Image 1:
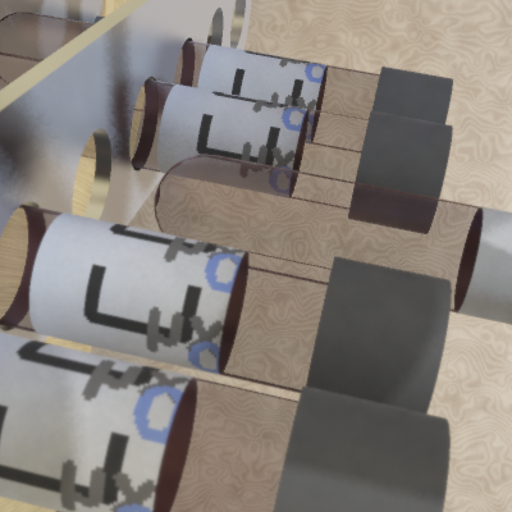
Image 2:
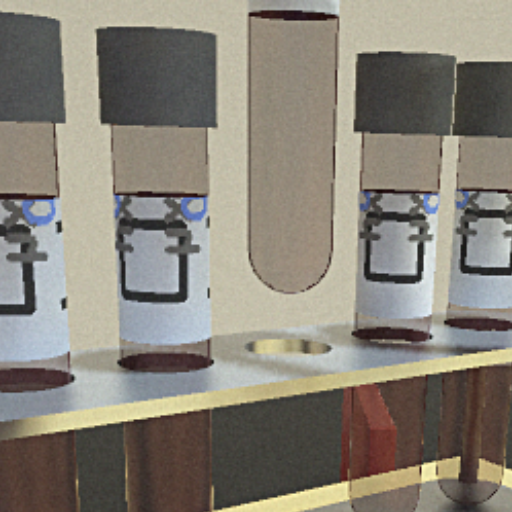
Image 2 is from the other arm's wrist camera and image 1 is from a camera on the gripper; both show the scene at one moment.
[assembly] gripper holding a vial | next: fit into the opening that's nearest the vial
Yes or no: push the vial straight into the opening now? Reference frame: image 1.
Yes. It's lined up and straight, so guide it straight in.

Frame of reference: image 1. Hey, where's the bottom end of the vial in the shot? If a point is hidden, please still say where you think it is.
x=157, y=196

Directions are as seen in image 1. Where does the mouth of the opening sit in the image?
x=93, y=183

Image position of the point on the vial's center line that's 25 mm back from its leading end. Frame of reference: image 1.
x=310, y=228

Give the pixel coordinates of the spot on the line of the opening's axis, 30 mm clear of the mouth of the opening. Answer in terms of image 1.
x=274, y=220

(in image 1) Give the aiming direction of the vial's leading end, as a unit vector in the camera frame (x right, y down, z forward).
[-0.97, -0.21, 0.12]

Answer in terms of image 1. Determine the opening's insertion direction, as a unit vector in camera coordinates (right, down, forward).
[-0.97, -0.21, 0.13]

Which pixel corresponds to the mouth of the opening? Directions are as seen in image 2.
x=287, y=347

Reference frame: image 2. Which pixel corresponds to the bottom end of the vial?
x=289, y=292

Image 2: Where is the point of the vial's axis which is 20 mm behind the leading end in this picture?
x=291, y=186

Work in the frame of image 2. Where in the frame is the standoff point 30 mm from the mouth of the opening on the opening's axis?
x=290, y=191

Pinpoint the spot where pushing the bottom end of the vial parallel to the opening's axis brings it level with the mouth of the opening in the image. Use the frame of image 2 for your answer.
x=288, y=347

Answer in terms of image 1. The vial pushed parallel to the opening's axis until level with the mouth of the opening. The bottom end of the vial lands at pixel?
x=92, y=183
